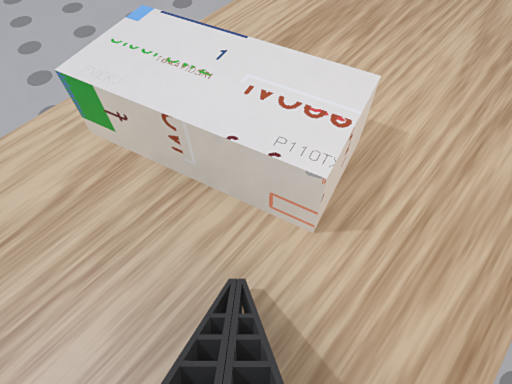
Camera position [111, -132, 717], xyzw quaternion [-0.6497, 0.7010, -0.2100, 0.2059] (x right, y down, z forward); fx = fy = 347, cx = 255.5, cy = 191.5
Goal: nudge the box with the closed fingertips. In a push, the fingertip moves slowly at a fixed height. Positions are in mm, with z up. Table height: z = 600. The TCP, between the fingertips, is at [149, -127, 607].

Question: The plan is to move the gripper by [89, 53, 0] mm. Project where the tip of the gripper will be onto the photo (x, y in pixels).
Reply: [114, 109]

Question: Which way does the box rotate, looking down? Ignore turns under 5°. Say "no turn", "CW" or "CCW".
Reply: CW
